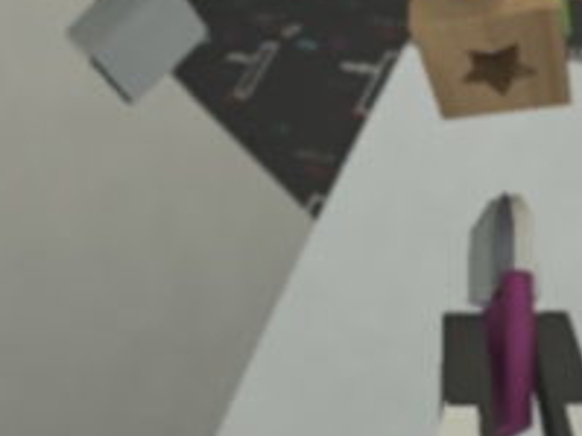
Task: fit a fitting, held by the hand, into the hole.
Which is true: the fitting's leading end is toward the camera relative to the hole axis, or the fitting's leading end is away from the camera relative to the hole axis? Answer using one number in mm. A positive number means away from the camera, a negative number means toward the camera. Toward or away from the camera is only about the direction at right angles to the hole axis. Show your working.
Tip at [506, 199], hole at [496, 69]
Gap along the axis ≈ 15.7 mm
Pushed straight in, it lands at [502, 127]
Its miss has a component of 57.8 px away from the camera
Scale that way ≈ 3.62 px/mm
Offset = 57.8 / 3.62 = 16.0 mm
=> 16.0
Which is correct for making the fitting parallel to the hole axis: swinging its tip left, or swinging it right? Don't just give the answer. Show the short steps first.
Tip at [506, 199]
30 mm back along its center line: [506, 366]
If it were straight, that would be at [514, 367]
The difference has a component of 8.1 px left
At about 6.51 px/mm, that's 8.1 / 6.51 = 1.2 mm
Its tail end leans asin(1.2 / 30) = 2° that way, so its tip points right
=> left
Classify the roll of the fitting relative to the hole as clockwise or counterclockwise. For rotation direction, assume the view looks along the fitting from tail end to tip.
clockwise
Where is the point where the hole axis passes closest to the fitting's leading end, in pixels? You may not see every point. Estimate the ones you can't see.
[501, 145]
